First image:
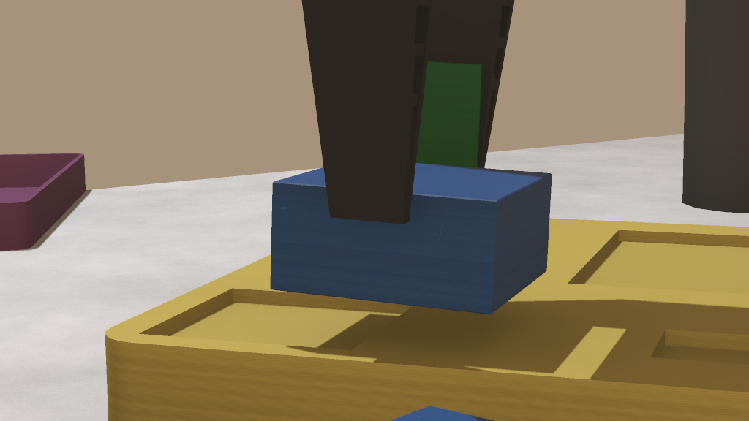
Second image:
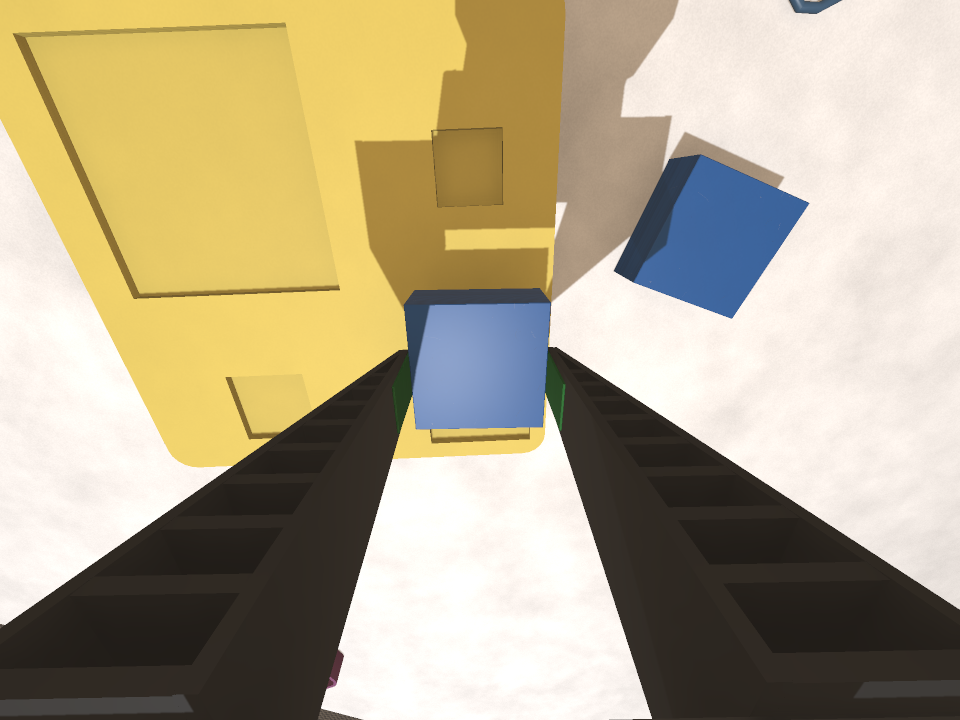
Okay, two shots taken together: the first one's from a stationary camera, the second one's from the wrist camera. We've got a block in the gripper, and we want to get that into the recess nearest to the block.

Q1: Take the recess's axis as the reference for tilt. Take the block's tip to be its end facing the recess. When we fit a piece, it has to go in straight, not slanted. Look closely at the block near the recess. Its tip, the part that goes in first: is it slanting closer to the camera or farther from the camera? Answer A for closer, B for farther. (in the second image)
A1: B
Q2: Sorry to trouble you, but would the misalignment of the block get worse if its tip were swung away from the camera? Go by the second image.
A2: Yes
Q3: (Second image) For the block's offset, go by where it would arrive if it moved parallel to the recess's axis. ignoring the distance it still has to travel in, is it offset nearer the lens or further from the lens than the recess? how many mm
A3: nearer the lens, 34 mm
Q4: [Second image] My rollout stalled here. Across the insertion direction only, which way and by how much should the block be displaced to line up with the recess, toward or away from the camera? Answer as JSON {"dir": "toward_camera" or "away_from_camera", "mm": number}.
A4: {"dir": "away_from_camera", "mm": 34}
